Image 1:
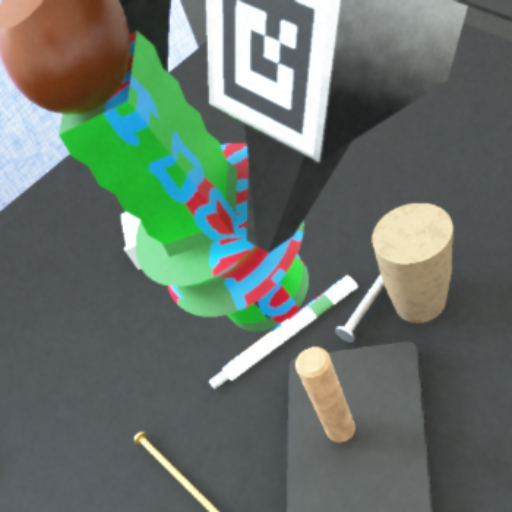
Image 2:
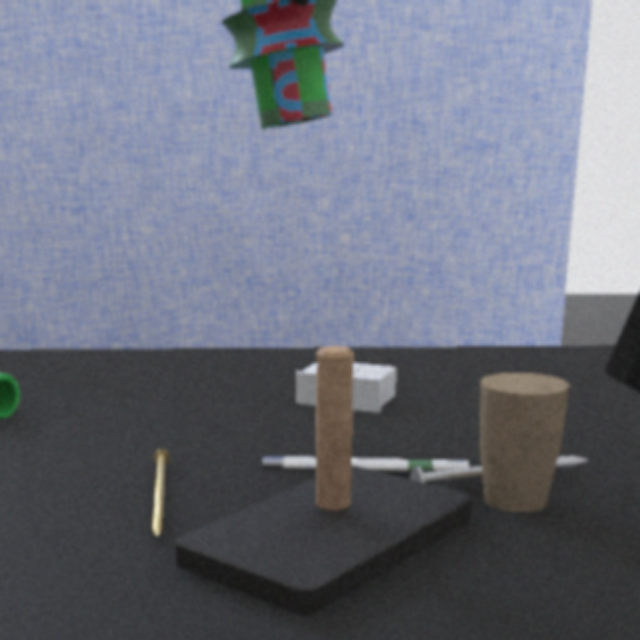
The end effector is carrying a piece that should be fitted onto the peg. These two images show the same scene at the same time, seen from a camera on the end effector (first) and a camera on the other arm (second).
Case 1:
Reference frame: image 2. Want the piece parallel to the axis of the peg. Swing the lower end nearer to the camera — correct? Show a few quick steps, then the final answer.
If it were straight, the piece would be seen about 90° from end-on
It's seen about 93° from end-on
Its tail end leans 93 - 90 = 3° further from the camera, so its lower end points nearer to the camera
Final answer: No

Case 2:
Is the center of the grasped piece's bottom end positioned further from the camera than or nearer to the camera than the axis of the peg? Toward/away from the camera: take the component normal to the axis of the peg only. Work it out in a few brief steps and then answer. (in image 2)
Image 2: lower end at (296, 122), peg at (335, 349)
Image 1: lower end at (267, 292), peg at (311, 360)
Let g be the gap along the axis, d the offset away from image 2's camera, and s the offset to the right in image 2
s ≈ -10.8 mm
In image 2 it looks 57.2 mm out along the axis: 0.98 g + 0.22 d = 57.2
In image 1 it looks 16.6 mm out along the axis: 0.57 g + 0.77 d + 0.27 s = 16.6
Solving: g = 63.2 mm, d = -21.4 mm
Final answer: Nearer

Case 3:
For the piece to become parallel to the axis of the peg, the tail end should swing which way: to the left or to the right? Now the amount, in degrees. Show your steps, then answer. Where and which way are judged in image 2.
Lower end at (296, 122)
20 mm back along its center line: (283, 37)
If it were straight, that would be at (296, 35)
The difference has a component of 13.4 px to the left
At about 4.03 px/mm, that's 13.4 / 4.03 = 3.3 mm
Its tail end leans asin(3.3 / 20) = 9° that way, so its lower end points to the right
Final answer: Right, 9 degrees

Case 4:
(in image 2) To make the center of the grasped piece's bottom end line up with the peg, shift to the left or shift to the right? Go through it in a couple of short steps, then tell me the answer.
Lower end at (296, 122), peg at (335, 349)
Gap along the axis ≈ 63.4 mm
Pushed straight on, it lands at (297, 366)
Its miss has a component of 37.4 px to the left
Scale that way ≈ 3.48 px/mm
Offset = 37.4 / 3.48 = 10.7 mm
Final answer: Right

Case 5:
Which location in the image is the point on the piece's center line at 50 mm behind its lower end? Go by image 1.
(117, 107)

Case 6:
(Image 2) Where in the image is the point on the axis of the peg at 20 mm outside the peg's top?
(335, 281)

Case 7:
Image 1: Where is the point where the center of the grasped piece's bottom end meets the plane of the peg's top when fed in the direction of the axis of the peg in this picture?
(328, 426)

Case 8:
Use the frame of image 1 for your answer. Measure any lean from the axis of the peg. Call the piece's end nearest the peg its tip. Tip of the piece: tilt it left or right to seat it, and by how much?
Left by 10°

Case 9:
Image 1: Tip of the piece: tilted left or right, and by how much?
Right by 10°
